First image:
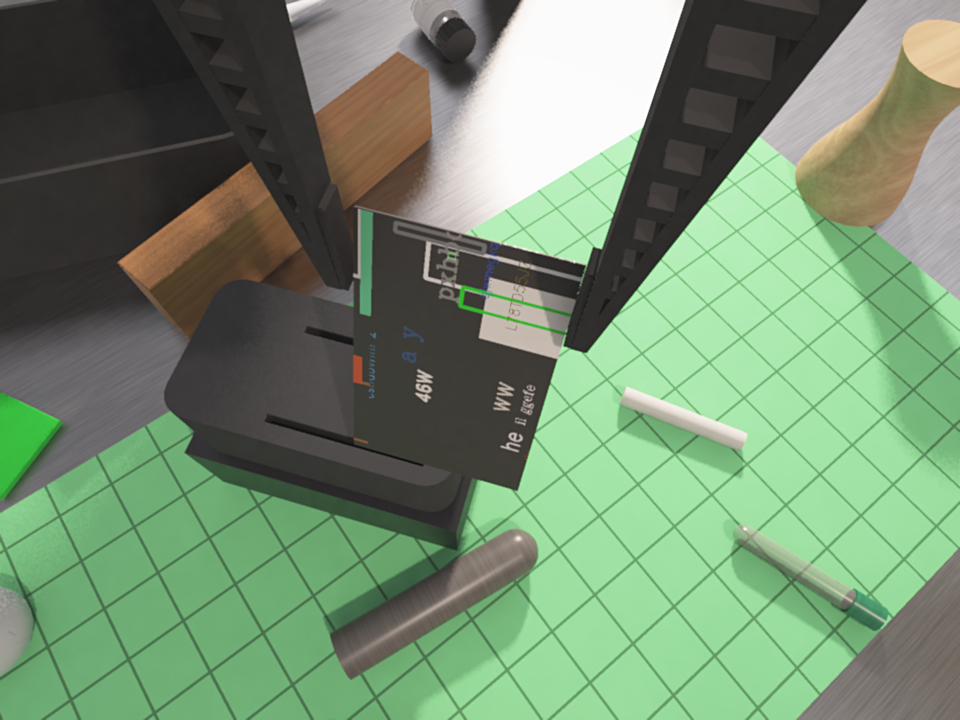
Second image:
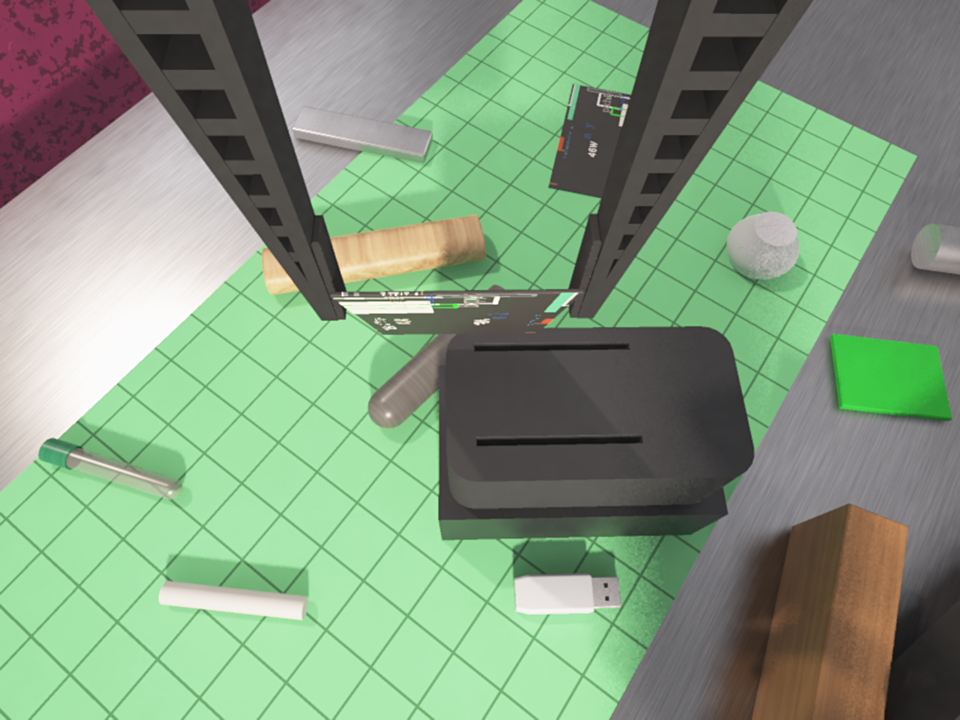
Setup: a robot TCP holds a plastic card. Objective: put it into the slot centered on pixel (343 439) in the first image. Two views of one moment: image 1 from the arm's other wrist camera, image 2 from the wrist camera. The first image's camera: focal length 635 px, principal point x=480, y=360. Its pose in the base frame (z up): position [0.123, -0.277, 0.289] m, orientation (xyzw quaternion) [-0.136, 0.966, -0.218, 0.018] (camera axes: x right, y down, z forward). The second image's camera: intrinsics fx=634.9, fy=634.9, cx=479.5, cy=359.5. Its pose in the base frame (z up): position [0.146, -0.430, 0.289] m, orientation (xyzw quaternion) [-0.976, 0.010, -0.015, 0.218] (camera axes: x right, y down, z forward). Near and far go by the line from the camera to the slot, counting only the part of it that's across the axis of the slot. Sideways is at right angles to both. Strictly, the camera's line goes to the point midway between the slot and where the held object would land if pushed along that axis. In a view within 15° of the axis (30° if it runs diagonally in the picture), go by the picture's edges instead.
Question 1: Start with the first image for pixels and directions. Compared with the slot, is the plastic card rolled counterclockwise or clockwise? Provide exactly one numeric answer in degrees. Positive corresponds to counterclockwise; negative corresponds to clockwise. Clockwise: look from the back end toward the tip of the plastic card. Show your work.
Across its tip, its midline runs from x=358, y=444 to x=513, y=489
Matched to the slot, that would run from x=358, y=444 to x=513, y=489
So it's rolled about 0°
Answer: 0
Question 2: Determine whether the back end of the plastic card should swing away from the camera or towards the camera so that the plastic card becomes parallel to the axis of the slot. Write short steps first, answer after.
Tip at x=435, y=466
50 mm back along its center line: x=451, y=351
If it were straight, that would be at x=427, y=410
The difference has a component of 52.6 px away from the camera
At about 3.65 px/mm, that's 52.6 / 3.65 = 14.4 mm
Its back end leans asin(14.4 / 50) = 17° that way, so its tip points towards the camera
Answer: towards
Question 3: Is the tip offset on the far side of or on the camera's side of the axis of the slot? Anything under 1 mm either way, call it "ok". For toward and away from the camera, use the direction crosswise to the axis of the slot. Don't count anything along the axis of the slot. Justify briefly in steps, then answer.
The first image: tip at x=435, y=466, slot at x=343, y=439
The second image: tip at x=460, y=332, slot at x=552, y=346
Let g be the gap along the axis, d the offset away from the first image's camera, and s the offset to the right in the first image
s ≈ 24.5 mm
In the first image it looks -21.3 mm out along the axis: 0.36 g + 0.92 d - 0.15 s = -21.3
In the second image it looks -4.0 mm out along the axis: 0.46 g - 0.49 d - 0.74 s = -4.0
Solving: g = 7.3 mm, d = -22.0 mm
Answer: camera's side
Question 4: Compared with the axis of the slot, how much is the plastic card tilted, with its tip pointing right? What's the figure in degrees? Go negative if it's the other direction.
-14
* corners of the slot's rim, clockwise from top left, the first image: x=267, y=413, x=425, y=458, x=422, y=466, x=263, y=421
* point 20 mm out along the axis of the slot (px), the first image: x=332, y=419
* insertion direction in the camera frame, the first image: [-0.02, 0.43, 0.90]
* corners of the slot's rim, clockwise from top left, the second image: x=474, y=343, x=629, y=342, x=630, y=349, x=474, y=351
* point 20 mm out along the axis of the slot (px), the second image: x=559, y=319
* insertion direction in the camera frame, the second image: [-0.02, 0.43, 0.90]
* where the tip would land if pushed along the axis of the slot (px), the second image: x=460, y=342
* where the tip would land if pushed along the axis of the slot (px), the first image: x=436, y=472
